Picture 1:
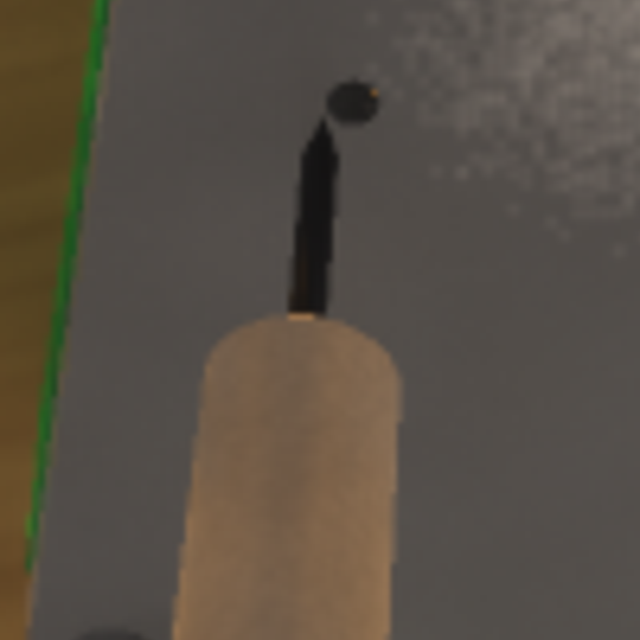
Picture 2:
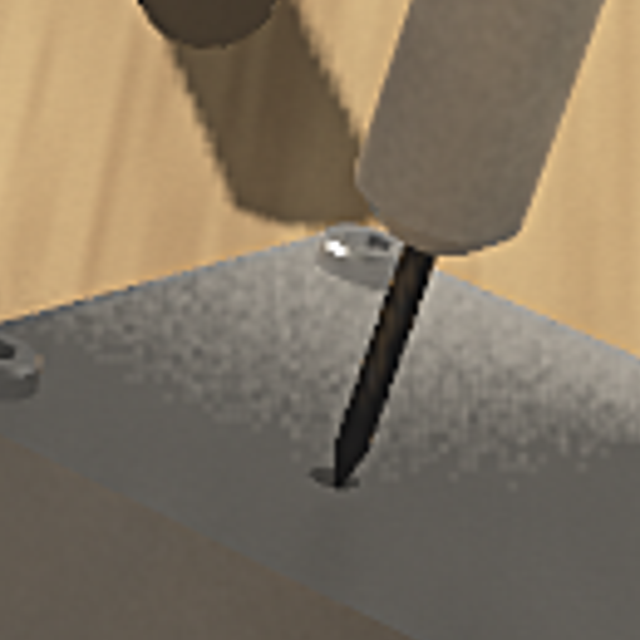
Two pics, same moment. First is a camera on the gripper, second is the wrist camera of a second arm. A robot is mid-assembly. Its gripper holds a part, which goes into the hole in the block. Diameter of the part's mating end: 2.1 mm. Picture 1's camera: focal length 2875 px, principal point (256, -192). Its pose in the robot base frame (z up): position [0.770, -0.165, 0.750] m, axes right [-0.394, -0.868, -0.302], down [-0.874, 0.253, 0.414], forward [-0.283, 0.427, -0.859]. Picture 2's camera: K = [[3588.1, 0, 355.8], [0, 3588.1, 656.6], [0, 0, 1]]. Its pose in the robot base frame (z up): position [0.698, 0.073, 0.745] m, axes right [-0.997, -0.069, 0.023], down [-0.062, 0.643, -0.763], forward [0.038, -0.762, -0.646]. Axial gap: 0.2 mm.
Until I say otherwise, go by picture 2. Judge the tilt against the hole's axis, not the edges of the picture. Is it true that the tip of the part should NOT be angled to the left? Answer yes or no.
yes

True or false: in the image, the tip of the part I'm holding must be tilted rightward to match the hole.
True

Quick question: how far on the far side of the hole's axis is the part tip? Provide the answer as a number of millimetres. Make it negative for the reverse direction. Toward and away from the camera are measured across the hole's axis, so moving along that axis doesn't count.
-2.0

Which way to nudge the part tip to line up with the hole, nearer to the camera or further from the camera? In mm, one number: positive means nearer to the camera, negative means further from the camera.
-2.0

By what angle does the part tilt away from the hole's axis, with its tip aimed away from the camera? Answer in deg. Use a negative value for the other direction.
7

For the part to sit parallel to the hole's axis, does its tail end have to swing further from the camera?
Yes
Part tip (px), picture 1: (323, 120)
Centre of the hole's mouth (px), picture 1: (353, 103)
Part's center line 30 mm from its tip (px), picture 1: (288, 543)
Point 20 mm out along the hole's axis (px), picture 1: (365, 328)
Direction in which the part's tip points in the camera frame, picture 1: [0.07, -0.59, 0.80]
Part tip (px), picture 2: (337, 488)
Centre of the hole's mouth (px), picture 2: (333, 477)
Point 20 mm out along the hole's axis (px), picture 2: (404, 161)
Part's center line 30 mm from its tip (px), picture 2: (495, 35)
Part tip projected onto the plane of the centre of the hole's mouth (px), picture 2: (336, 491)
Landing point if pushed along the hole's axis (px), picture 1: (323, 119)

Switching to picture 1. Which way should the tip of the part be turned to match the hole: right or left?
Left

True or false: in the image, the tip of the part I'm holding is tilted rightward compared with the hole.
True
